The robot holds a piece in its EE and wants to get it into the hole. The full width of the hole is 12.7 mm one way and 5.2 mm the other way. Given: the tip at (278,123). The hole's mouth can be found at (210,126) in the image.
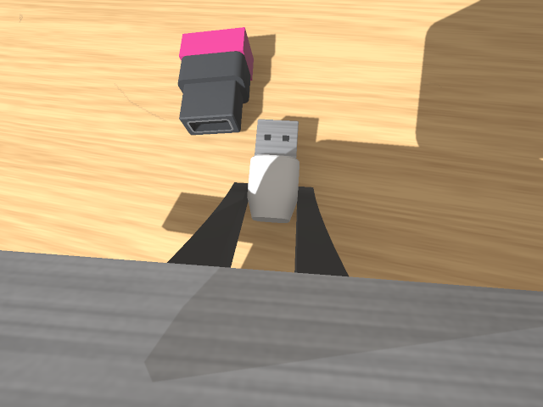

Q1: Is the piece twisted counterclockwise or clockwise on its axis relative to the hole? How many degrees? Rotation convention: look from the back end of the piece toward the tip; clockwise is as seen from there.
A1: 7.4° clockwise

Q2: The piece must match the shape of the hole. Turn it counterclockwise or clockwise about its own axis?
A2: Counterclockwise
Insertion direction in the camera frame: [0.03, -0.93, 0.36]

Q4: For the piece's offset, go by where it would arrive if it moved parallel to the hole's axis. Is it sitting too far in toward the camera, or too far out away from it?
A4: Too far in toward the camera

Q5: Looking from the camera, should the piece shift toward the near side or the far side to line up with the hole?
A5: Far side
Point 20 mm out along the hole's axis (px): (203,184)

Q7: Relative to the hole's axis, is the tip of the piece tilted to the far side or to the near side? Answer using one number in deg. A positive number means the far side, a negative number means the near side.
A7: -8.7
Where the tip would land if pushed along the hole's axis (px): (278,118)
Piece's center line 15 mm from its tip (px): (274,170)

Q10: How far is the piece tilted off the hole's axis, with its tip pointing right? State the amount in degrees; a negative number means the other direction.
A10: 1.4
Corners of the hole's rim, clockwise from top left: (188,122), (227,120), (232,129), (194,131)
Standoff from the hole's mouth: 1.7 mm
